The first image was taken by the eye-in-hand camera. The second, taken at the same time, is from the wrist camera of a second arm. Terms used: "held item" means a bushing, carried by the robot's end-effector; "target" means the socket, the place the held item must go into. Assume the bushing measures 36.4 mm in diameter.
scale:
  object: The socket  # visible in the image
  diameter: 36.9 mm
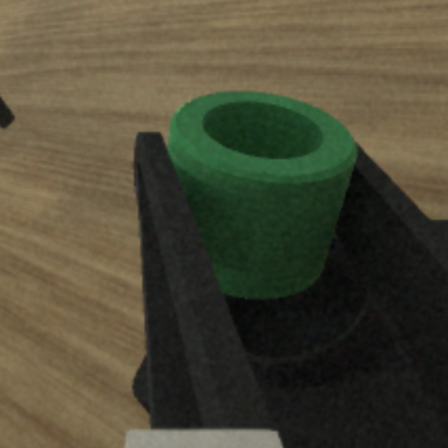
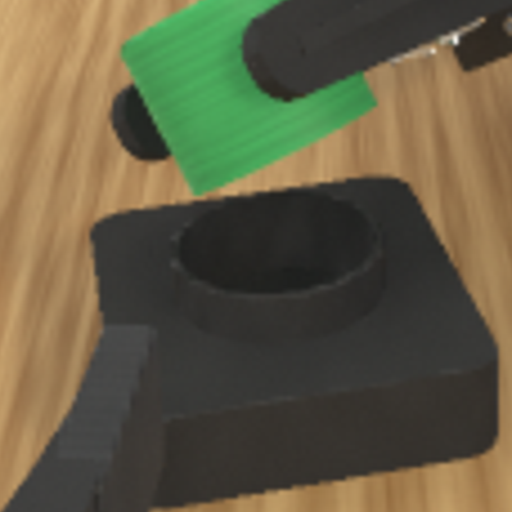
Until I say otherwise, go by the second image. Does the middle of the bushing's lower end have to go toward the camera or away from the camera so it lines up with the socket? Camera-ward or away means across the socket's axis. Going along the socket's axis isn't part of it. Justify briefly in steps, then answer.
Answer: The second image: bottom at [285, 149], socket at [276, 240]
The first image: bottom at [238, 241], socket at [284, 290]
Let g be the gap along the axis, d the offset away from the second image's camera, and s the offset to the right in the second image
s ≈ 2.9 mm
In the second image it looks 16.1 mm out along the axis: 0.87 g + 0.5 d = 16.1
In the first image it looks 13.6 mm out along the axis: 0.68 g - 0.56 d - 0.47 s = 13.6
Solving: g = 19.9 mm, d = -2.5 mm
=> Away

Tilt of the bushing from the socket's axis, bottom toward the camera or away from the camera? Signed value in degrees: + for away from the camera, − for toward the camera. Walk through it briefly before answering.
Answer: If it were straight, the bushing would be seen about 63° from end-on
It's seen about 86° from end-on
Its top leans 86 - 63 = 23° away from the camera, so its bottom points toward the camera
=> -23

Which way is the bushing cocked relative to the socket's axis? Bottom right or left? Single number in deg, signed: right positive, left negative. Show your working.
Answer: Bottom at [285, 149]
20 mm back along its center line: [233, 48]
If it were straight, that would be at [277, 45]
The difference has a component of 43.9 px left
At about 5.79 px/mm, that's 43.9 / 5.79 = 7.6 mm
Its top leans asin(7.6 / 20) = 22° that way, so its bottom points right
=> 22

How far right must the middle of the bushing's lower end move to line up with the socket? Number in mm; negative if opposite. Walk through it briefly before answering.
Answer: Bottom at [285, 149], socket at [276, 240]
Gap along the axis ≈ 19.9 mm
Pushed straight in, it lands at [292, 245]
Its miss has a component of 15.5 px right
Scale that way ≈ 5.44 px/mm
Offset = 15.5 / 5.44 = 2.8 mm
=> -2.8
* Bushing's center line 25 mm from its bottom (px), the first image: [257, 146]
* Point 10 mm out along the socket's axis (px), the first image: [269, 262]
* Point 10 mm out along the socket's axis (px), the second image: [272, 193]
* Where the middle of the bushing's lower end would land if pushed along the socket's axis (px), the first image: [270, 297]
